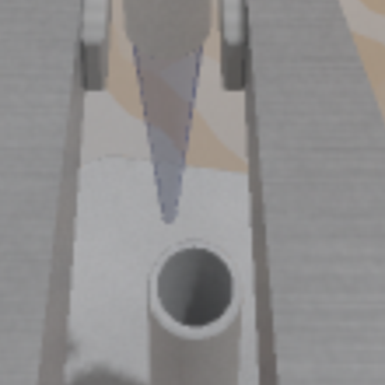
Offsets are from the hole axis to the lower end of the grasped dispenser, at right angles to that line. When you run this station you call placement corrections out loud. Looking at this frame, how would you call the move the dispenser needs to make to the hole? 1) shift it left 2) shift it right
2

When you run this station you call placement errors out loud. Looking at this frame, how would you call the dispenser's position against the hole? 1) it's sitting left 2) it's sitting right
1

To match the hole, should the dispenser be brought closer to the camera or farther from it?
Closer
